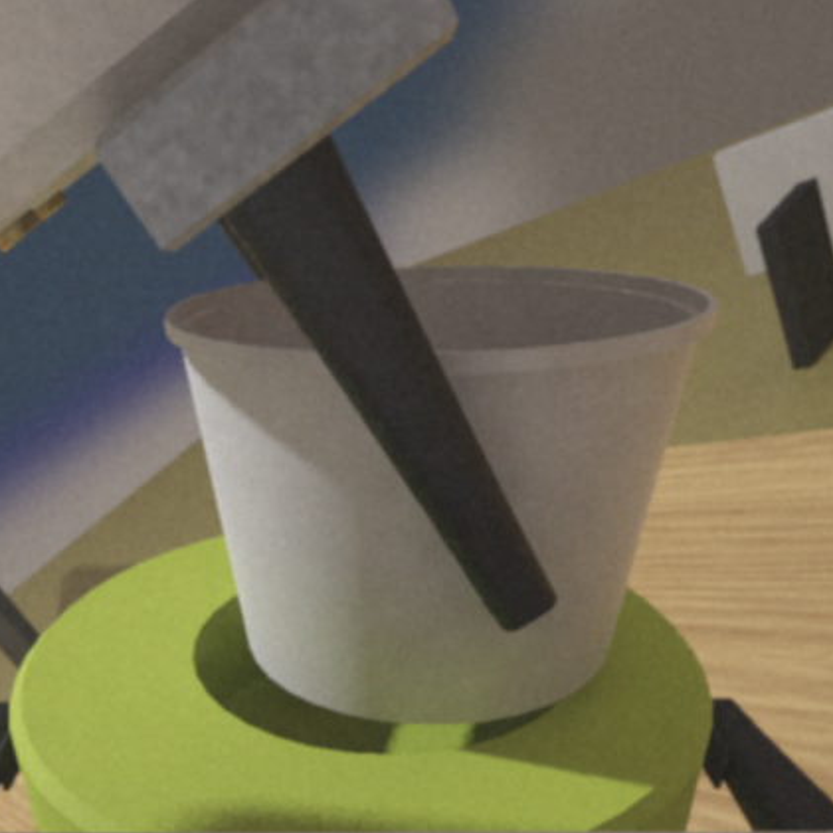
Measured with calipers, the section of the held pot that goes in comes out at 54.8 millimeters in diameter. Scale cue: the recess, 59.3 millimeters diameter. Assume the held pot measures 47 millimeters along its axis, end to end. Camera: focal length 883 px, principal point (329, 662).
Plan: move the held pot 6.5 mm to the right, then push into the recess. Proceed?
No. That move goes the wrong way. Shift the held pot 6.5 mm to the left. Then guide it straight in.
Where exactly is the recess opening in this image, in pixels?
(383, 639)
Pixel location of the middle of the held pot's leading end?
(425, 624)
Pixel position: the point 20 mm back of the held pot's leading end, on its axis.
(428, 501)
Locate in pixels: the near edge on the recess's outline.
(376, 754)
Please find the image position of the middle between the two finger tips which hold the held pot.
(439, 501)
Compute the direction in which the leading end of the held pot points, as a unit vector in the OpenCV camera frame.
[0.04, 0.86, 0.51]
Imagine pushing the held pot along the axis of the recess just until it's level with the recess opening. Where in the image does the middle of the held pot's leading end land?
(425, 637)
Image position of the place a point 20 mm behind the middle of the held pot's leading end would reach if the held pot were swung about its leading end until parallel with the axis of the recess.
(430, 502)
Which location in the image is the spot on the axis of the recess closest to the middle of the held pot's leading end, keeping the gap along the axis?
(383, 627)
